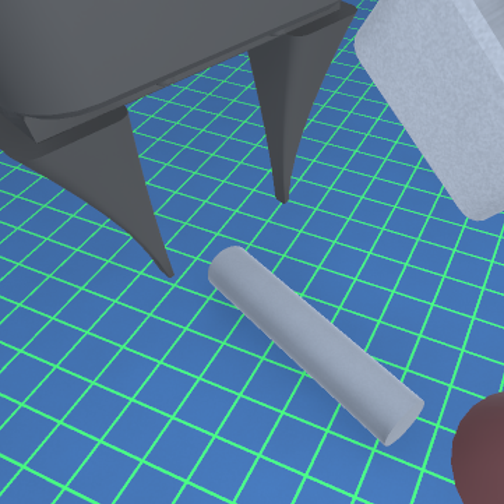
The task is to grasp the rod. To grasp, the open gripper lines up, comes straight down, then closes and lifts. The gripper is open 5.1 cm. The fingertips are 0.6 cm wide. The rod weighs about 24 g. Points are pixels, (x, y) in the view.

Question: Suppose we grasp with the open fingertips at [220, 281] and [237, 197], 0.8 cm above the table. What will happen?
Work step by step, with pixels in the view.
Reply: Way in: a finger hits the rod at [221, 265].
Answer: A finger hits the rod on the way in.
